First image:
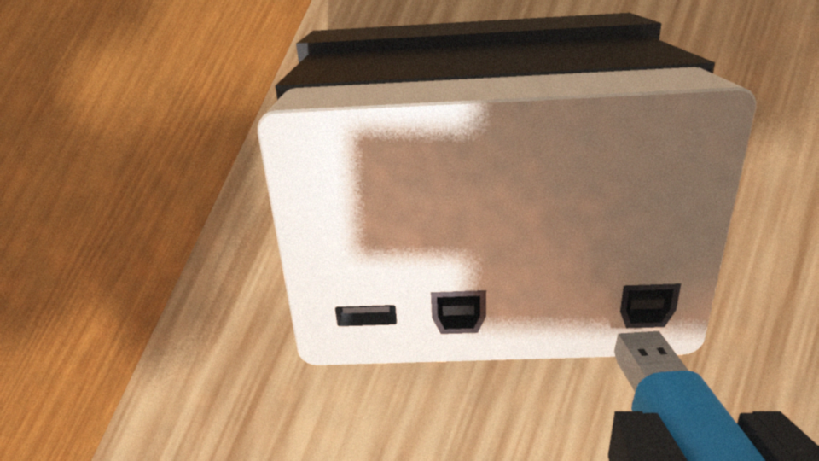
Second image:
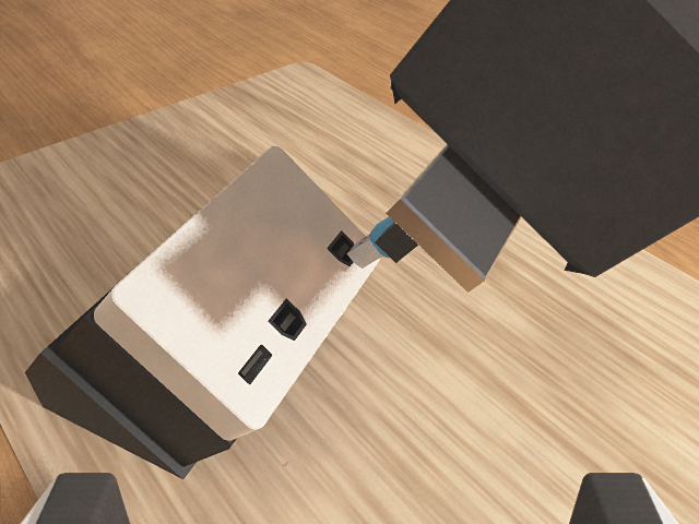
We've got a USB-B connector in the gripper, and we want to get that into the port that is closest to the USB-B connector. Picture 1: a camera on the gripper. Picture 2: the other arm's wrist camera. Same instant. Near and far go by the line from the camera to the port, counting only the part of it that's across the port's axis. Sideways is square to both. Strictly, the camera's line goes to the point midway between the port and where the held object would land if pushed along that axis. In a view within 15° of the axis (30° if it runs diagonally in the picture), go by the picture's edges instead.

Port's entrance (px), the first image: (648, 306)
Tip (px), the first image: (634, 346)
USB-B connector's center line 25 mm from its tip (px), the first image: (706, 455)
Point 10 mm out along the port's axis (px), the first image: (667, 337)
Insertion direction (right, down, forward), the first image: [0.02, -0.45, 0.89]
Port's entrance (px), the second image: (344, 249)
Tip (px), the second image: (358, 256)
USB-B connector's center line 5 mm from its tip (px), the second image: (368, 250)
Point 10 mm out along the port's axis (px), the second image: (361, 237)
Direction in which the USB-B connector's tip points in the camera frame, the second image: [-0.66, 0.41, 0.63]
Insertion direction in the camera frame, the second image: [-0.57, 0.38, 0.72]
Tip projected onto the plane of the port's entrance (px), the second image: (345, 265)
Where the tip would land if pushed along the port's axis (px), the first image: (621, 321)
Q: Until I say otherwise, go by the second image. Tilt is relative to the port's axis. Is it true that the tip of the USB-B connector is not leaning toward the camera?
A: No
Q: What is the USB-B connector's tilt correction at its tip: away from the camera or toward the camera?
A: The tip needs 7° away from the camera.
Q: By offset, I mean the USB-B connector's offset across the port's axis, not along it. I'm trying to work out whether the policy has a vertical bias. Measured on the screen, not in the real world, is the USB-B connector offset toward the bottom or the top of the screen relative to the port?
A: Bottom
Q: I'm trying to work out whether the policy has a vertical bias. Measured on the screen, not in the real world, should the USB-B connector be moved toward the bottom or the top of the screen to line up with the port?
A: Top
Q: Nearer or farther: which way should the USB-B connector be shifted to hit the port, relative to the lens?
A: Farther
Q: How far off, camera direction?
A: 4 mm too close to the camera.
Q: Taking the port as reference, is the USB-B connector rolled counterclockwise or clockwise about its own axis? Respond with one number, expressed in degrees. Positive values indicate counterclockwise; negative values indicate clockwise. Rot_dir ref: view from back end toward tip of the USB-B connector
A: -3
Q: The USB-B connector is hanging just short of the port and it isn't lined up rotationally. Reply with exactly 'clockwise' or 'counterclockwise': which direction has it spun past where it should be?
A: clockwise
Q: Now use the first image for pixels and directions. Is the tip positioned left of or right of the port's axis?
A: Left
